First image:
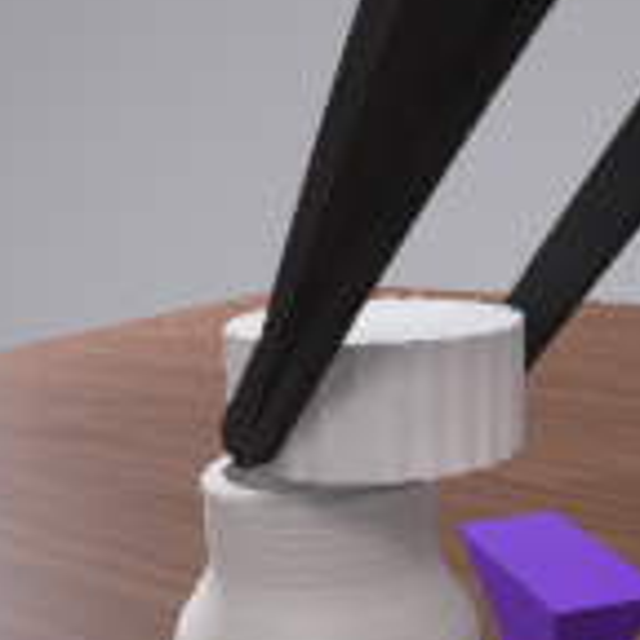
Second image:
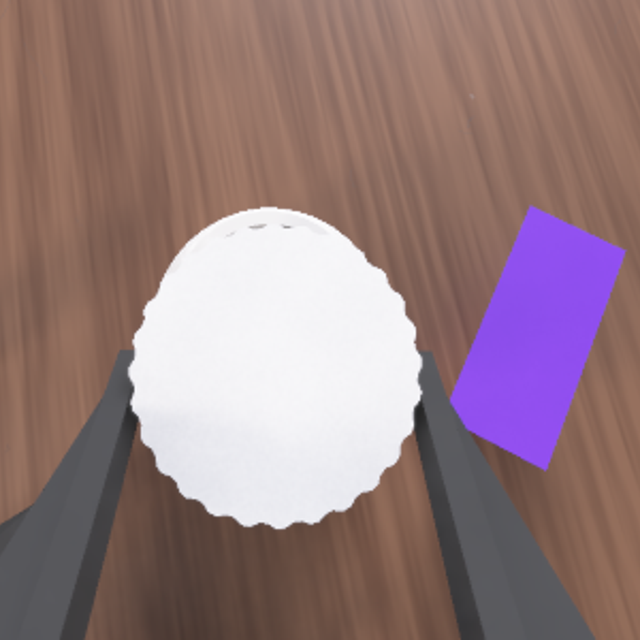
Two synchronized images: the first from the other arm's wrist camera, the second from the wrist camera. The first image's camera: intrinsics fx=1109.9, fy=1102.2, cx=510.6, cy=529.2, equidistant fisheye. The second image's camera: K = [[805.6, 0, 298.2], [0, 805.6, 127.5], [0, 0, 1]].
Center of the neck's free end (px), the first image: [316, 465]
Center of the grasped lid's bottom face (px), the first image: [377, 441]
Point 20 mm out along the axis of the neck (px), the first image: [311, 353]
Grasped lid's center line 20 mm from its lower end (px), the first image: [373, 322]
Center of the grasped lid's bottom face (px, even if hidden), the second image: [276, 374]
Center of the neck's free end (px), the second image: [268, 303]
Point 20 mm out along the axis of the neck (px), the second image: [267, 287]
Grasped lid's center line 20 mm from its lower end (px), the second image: [276, 366]
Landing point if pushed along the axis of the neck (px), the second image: [276, 376]
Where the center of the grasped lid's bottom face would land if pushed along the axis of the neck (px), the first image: [379, 478]
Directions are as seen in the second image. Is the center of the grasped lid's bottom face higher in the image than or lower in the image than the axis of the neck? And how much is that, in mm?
Lower, 14.2 mm
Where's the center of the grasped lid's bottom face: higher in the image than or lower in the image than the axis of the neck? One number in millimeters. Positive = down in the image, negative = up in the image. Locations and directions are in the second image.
14.2
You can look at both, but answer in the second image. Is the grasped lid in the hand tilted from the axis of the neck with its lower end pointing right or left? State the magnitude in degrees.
0°
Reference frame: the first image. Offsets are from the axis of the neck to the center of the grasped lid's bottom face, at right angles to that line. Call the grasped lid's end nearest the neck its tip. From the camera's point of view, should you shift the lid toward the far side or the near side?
The far side
